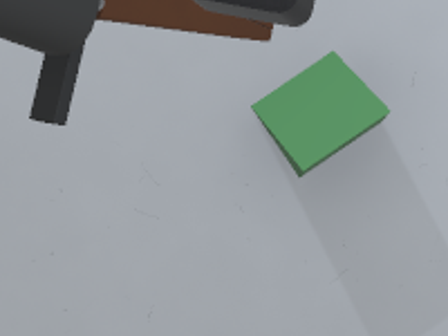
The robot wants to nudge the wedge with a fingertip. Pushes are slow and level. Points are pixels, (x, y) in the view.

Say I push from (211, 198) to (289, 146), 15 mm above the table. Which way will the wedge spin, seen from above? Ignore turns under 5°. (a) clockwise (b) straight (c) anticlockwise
b
